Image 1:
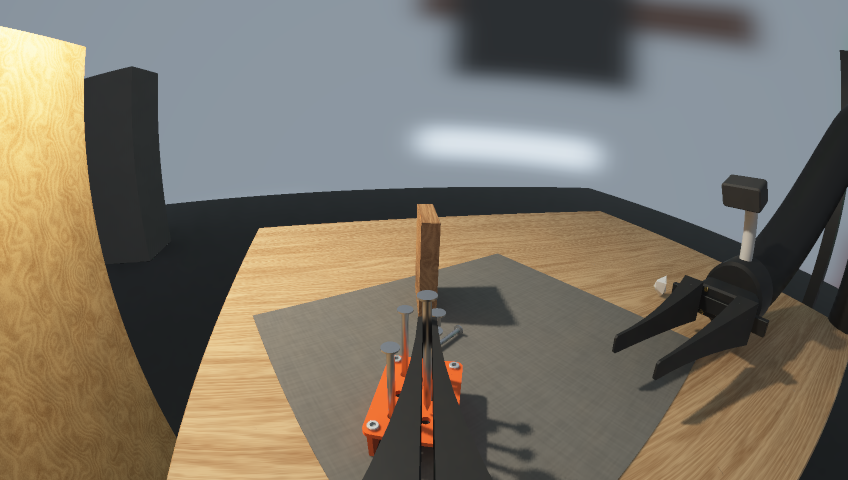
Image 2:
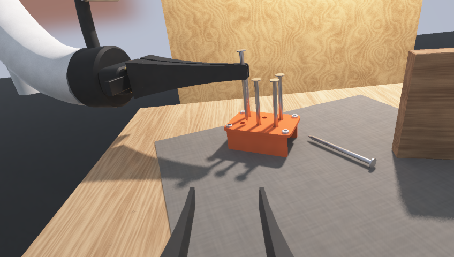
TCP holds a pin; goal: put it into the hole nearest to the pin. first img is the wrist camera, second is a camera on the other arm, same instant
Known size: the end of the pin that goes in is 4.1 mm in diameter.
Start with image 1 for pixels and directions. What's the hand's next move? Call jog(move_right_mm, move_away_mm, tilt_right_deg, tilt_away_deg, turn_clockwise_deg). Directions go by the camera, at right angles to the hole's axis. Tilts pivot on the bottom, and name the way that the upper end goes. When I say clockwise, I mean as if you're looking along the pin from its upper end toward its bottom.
jog(-0.6, -5.5, 2, 1, 0)
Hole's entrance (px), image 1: (425, 420)
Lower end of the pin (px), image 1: (427, 410)
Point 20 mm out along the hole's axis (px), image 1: (426, 394)
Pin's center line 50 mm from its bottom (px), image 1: (427, 337)
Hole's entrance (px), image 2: (242, 122)
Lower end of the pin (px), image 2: (247, 121)
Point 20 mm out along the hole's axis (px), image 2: (241, 105)
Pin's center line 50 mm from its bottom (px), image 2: (243, 73)
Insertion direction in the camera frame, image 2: [0.10, 0.90, 0.42]
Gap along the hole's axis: 2.3 mm
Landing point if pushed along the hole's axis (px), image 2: (247, 123)
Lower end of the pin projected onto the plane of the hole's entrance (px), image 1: (427, 413)
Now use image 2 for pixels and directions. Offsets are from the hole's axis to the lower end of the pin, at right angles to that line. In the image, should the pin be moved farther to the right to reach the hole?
No
